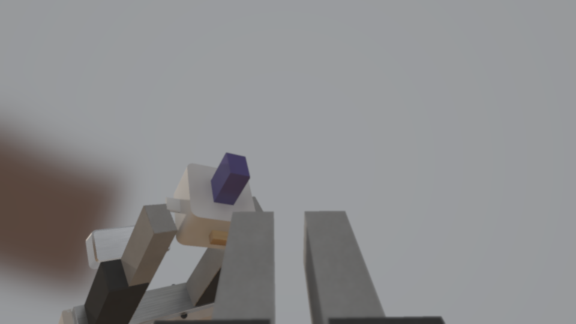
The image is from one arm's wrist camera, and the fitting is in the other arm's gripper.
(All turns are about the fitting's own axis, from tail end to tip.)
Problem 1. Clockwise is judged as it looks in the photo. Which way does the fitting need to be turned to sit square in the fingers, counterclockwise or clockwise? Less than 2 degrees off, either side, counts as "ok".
counterclockwise
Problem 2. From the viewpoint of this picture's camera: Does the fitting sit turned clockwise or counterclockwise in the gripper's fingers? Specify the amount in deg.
clockwise, 17 degrees
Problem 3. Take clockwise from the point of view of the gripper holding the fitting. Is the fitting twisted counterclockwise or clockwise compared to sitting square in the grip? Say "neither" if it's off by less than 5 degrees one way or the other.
counterclockwise
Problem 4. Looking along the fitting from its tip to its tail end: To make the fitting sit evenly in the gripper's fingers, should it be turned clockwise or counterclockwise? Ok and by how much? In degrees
counterclockwise, 17 degrees
